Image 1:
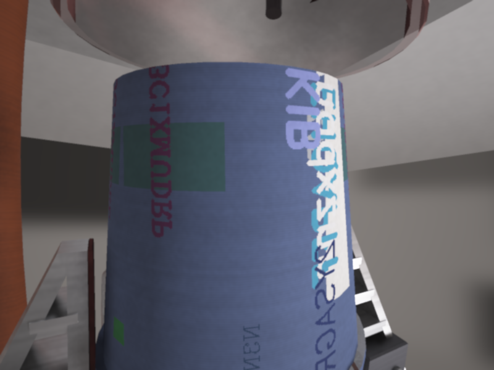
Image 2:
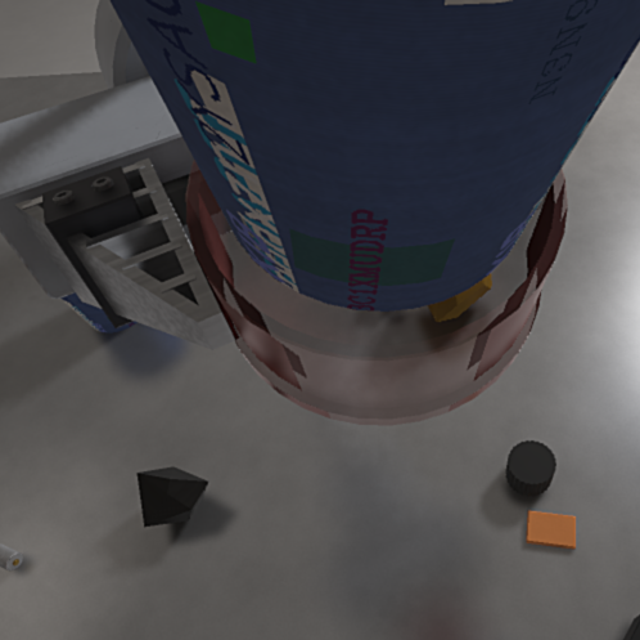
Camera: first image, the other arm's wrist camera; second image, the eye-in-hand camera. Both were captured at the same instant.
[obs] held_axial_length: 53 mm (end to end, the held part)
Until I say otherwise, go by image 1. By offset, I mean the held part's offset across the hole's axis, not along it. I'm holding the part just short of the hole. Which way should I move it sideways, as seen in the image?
Right.

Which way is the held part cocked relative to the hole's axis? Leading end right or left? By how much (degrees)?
left, 2.7 degrees

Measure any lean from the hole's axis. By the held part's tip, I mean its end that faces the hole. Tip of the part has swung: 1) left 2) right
1

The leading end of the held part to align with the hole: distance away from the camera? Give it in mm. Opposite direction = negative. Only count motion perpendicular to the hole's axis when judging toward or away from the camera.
-4.4

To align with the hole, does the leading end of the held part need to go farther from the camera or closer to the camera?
closer

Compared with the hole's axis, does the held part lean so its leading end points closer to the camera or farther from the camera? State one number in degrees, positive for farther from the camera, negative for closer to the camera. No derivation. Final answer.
-1.3

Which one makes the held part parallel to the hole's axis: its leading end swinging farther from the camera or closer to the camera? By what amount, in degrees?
farther, 1.3 degrees
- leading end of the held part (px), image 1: (231, 94)
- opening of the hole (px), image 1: (241, 48)
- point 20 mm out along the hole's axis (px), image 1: (237, 147)
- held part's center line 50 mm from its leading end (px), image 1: (233, 305)
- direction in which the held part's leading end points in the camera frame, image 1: [0.00, -0.99, -0.13]
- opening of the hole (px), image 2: (377, 184)
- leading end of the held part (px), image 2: (377, 173)
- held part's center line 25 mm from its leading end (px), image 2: (383, 16)
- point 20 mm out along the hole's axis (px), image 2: (373, 83)
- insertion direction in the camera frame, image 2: [-0.02, 0.36, 0.93]
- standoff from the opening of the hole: 8.2 mm
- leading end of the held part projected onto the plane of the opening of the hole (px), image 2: (379, 208)
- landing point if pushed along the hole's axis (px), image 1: (232, 55)
